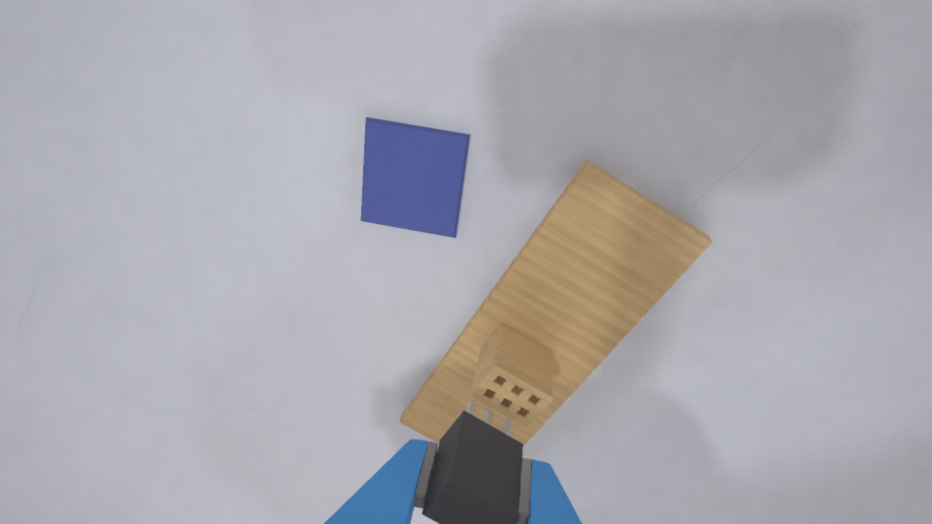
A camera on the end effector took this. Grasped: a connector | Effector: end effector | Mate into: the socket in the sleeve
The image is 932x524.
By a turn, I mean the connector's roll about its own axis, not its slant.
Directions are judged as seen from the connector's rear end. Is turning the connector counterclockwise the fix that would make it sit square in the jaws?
yes
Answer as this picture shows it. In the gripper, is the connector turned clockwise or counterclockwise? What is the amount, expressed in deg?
clockwise, 25 degrees
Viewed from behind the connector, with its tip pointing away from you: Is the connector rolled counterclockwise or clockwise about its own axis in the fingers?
clockwise
